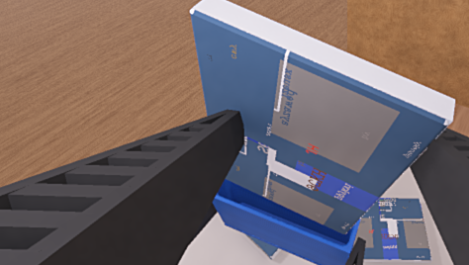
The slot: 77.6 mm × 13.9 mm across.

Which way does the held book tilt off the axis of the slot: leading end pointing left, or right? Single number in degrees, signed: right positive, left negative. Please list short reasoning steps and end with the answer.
Leading end at (283, 196)
50 mm back along its center line: (296, 150)
If it were straight, that would be at (274, 139)
The difference has a component of 19.5 px right
At about 2.53 px/mm, that's 19.5 / 2.53 = 7.7 mm
Its back end leans asin(7.7 / 50) = 9° that way, so its leading end points left
Answer: -9

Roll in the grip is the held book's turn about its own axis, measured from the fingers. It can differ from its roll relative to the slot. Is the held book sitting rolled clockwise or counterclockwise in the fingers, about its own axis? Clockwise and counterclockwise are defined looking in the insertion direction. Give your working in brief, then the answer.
Across its leading end, its midline runs from (221, 167) to (347, 226)
Square in the fingers, that would run from (211, 189) to (350, 203)
So it's rolled about 20° clockwise
Answer: Clockwise

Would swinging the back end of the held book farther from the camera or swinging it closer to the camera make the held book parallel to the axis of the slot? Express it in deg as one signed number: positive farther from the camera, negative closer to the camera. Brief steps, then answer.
Leading end at (283, 196)
50 mm back along its center line: (296, 150)
If it were straight, that would be at (274, 139)
The difference has a component of 13.4 px closer to the camera
At about 2.03 px/mm, that's 13.4 / 2.03 = 6.6 mm
Its back end leans asin(6.6 / 50) = 8° that way, so its leading end points farther from the camera
Answer: 8

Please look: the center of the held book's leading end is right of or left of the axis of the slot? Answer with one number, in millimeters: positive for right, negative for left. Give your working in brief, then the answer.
Leading end at (283, 196), slot at (283, 207)
Gap along the axis ≈ 8.8 mm
Pushed straight in, it lands at (284, 204)
Its miss has a component of 2.0 px right
Scale that way ≈ 1.88 px/mm
Offset = 2.0 / 1.88 = 1.1 mm
Answer: 1.1

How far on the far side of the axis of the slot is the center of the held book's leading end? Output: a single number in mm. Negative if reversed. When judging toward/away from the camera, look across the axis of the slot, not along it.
1.4

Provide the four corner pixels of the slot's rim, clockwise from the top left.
(228, 172), (355, 221), (346, 247), (214, 193)

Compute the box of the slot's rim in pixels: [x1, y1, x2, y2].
[214, 172, 355, 247]

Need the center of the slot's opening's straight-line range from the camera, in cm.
17.5 cm

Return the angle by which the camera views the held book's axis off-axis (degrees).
21
